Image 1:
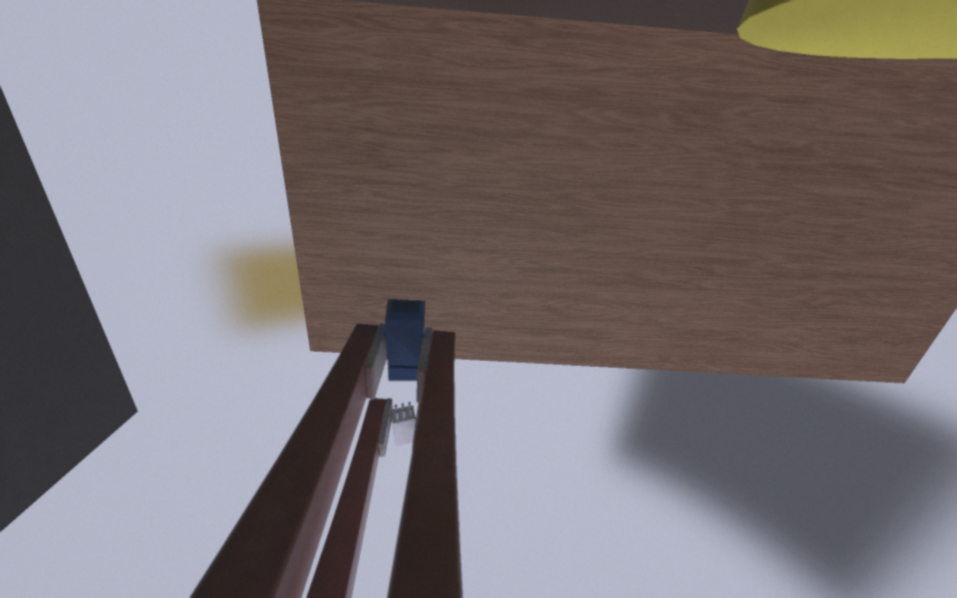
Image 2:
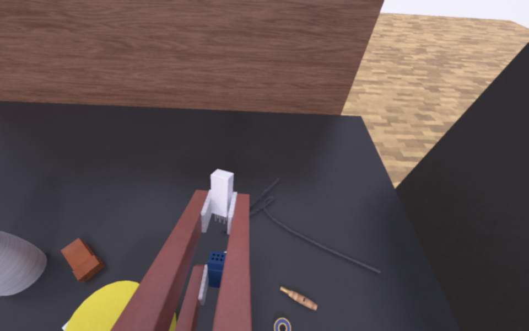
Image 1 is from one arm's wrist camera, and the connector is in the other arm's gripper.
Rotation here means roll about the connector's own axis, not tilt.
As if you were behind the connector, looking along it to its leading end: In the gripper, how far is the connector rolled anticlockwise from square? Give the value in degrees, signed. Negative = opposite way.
-18

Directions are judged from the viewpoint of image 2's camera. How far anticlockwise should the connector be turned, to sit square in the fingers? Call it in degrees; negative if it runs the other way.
+18

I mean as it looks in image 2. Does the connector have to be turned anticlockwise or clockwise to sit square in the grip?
anticlockwise

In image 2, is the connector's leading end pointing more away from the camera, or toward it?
away

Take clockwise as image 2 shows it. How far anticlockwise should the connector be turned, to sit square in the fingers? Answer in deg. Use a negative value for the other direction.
+18
